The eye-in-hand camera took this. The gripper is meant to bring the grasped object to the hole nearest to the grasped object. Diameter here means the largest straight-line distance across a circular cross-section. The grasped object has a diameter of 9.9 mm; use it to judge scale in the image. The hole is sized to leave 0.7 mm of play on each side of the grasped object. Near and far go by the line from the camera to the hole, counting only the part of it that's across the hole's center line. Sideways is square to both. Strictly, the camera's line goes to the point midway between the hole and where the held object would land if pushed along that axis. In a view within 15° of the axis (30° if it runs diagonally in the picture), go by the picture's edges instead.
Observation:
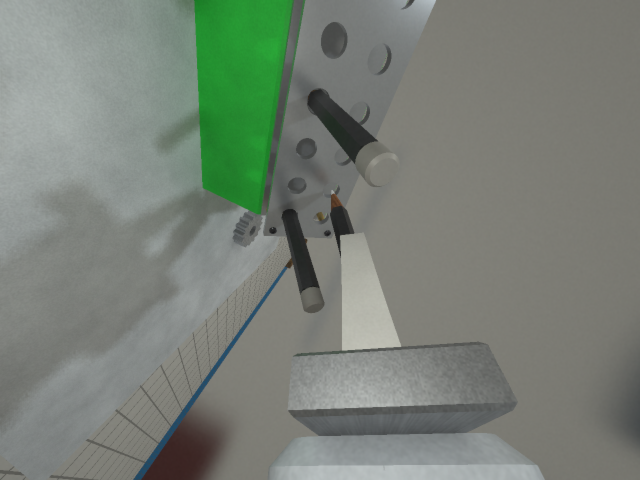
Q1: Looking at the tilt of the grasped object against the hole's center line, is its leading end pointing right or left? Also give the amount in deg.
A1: Right, 8 degrees
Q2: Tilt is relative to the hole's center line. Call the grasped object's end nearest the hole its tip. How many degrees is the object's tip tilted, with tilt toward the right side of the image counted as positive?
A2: 8°
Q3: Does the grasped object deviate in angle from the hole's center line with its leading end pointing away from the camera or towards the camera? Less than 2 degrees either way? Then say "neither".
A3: neither
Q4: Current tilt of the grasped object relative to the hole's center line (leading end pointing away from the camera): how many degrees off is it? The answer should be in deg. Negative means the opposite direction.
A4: 0
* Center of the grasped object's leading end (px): [331, 190]
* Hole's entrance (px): [331, 190]
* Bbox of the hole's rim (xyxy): [322, 182, 339, 198]
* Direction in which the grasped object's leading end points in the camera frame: [-0.14, -0.75, 0.65]
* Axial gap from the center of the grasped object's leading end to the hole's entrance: 1.5 mm
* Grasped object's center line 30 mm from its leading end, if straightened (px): [348, 221]
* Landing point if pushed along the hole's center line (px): [331, 189]
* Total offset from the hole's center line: 0.8 mm
